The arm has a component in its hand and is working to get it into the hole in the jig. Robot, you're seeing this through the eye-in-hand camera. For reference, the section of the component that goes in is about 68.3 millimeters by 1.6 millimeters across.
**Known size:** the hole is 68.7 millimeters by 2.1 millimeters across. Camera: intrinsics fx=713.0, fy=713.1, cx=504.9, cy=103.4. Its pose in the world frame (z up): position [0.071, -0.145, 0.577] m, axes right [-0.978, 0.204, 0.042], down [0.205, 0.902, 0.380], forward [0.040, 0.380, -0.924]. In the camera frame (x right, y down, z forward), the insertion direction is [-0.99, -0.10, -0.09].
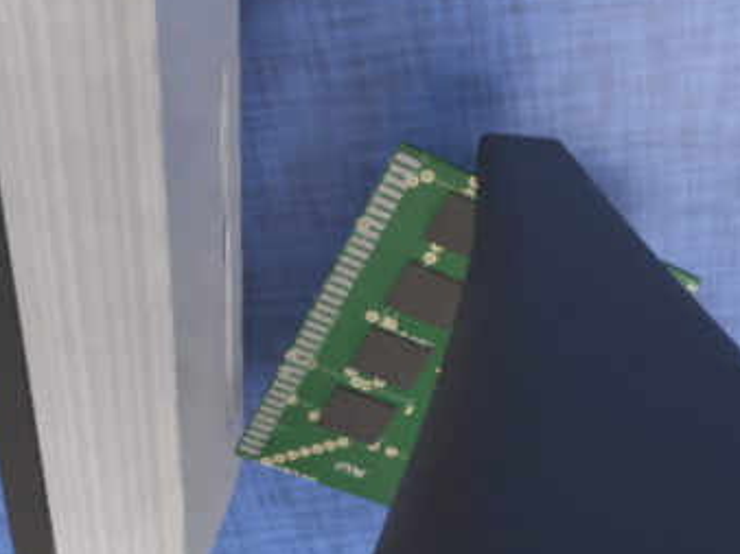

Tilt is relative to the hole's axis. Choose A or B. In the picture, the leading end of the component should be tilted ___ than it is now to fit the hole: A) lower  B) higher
A

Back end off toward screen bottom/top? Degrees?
Toward screen bottom, 16.9°

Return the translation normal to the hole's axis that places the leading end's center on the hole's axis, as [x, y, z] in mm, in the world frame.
[-1.4, -4.0, -4.2]

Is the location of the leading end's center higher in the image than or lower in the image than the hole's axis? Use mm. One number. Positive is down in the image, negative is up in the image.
5.9

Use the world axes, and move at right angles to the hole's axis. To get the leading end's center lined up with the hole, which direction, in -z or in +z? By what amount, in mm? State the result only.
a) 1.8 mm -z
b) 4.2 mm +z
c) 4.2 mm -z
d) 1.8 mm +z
c

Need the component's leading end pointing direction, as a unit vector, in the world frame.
[0.76, -0.65, -0.01]

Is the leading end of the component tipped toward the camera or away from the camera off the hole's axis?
toward

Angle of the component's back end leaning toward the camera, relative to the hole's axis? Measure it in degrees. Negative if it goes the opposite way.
-13.0

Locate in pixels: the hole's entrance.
(227, 265)

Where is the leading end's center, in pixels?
(309, 310)

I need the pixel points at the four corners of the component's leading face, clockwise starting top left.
(397, 145), (396, 150), (235, 449), (238, 441)

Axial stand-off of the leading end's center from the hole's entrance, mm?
14.3 mm

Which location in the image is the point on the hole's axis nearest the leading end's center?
(315, 273)

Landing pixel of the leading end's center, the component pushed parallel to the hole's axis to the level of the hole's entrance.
(219, 303)
